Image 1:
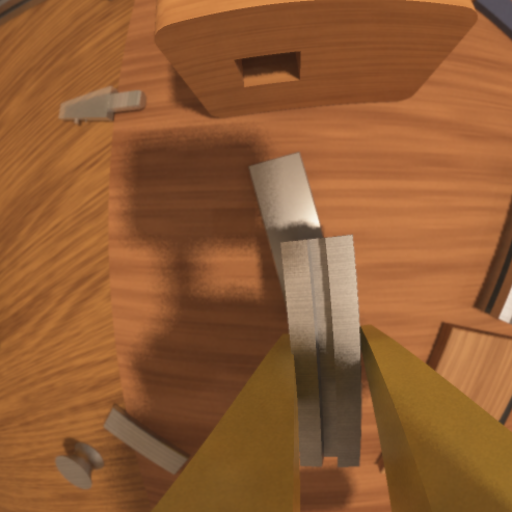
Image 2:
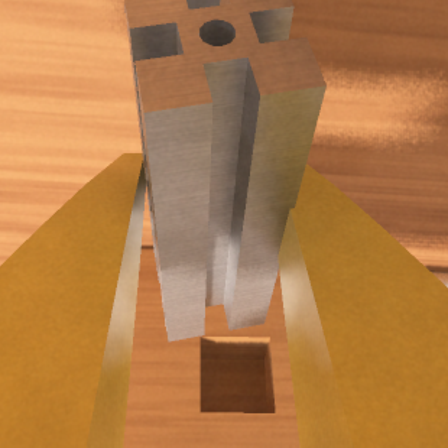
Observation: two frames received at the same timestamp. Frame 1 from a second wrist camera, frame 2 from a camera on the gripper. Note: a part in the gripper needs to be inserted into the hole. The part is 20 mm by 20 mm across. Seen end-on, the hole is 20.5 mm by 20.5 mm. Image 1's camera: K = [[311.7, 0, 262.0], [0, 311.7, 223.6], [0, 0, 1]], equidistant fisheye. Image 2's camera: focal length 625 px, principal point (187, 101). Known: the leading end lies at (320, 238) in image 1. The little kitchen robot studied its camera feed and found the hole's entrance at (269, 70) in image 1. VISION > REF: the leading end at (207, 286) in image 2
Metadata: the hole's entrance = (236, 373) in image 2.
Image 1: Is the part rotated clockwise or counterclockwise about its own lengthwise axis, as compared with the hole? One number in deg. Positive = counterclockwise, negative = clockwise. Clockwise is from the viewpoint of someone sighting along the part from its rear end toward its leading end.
11.0

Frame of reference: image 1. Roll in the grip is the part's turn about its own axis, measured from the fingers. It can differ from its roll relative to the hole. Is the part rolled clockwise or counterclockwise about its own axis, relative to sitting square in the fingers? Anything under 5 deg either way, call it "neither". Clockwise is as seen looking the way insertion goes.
counterclockwise

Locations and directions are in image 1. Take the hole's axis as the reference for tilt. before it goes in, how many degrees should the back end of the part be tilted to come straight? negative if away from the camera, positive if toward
-2.2°

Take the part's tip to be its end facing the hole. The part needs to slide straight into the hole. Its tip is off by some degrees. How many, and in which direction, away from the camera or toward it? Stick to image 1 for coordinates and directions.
2.2 degrees, away from the camera.

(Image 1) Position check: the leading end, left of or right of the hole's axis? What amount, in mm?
right, 9.2 mm

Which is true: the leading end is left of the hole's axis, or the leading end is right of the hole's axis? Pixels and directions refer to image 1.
right
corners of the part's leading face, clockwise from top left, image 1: (280, 242), (294, 240), (352, 234), (352, 234)
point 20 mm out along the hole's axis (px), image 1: (276, 124)
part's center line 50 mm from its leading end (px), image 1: (331, 388)
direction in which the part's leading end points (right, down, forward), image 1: [-0.10, -0.99, 0.06]
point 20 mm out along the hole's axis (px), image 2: (240, 349)
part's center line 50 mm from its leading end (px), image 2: (212, 159)
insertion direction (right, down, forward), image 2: [0.01, 0.65, 0.76]
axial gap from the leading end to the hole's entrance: 56.6 mm
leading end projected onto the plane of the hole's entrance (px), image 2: (203, 370)
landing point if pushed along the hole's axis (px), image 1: (297, 68)
